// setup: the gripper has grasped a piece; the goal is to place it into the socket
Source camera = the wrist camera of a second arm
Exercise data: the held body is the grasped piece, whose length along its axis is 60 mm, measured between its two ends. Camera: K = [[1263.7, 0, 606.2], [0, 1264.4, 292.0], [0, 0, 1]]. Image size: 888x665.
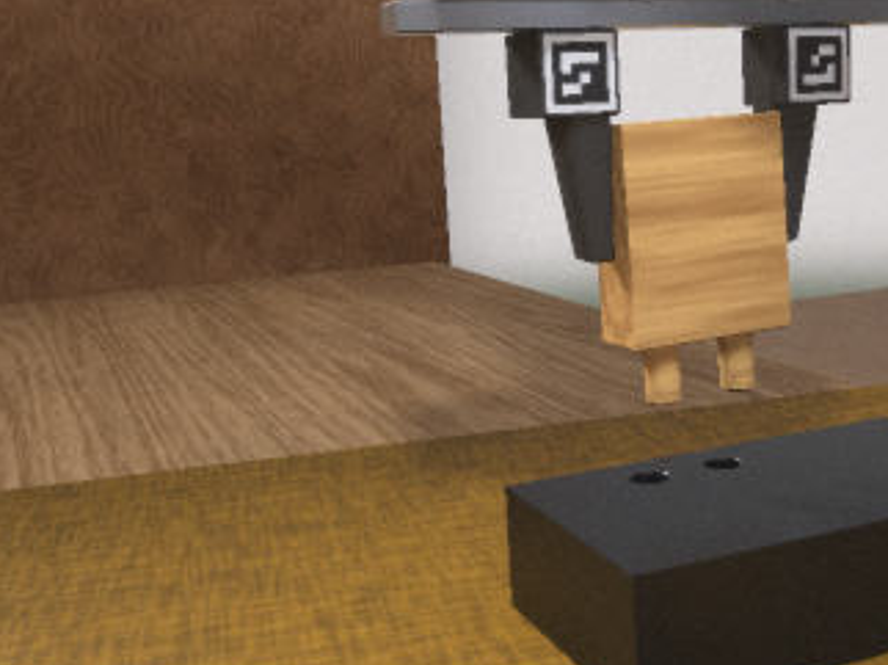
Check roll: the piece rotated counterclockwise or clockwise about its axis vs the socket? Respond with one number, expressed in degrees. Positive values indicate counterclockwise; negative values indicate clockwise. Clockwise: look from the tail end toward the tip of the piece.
1

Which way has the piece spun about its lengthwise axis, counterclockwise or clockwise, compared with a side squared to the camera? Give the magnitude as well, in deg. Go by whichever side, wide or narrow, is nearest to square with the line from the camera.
Counterclockwise, 30°

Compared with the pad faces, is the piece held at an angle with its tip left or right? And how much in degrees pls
Right, 1°

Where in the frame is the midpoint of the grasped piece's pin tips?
(701, 395)

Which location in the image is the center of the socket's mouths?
(686, 470)

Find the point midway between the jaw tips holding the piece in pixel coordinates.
(689, 250)

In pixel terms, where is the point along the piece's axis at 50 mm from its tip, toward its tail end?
(687, 166)

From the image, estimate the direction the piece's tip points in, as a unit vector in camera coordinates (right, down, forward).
[0.07, 0.99, 0.14]

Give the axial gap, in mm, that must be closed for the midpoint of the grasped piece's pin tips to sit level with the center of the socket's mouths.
17.8 mm

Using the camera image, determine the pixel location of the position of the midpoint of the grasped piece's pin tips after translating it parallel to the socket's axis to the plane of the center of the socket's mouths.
(704, 473)

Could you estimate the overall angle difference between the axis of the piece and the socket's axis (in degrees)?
2°
